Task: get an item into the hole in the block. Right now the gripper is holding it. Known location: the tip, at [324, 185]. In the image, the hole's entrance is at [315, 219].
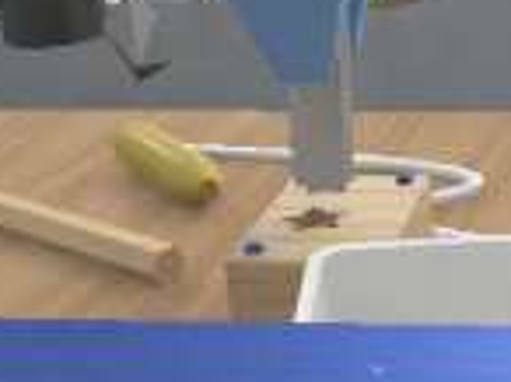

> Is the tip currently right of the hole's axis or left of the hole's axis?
right

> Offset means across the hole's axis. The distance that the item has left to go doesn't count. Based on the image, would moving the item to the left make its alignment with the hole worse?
No
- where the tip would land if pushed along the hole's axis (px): [327, 214]

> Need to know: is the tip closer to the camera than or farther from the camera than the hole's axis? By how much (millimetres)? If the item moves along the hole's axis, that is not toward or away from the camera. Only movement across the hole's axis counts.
Hard to tell from this view: probably between 5.0 mm closer and 5.0 mm farther. I'd look again from closer, or from another side.
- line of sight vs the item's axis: 70°
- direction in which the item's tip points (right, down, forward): [0.07, 0.90, 0.42]

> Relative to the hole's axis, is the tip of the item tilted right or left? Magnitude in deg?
2° left

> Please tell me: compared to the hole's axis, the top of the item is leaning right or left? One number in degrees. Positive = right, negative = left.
2
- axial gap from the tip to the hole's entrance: 7.4 mm
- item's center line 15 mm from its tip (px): [321, 124]
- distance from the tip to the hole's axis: 3.9 mm
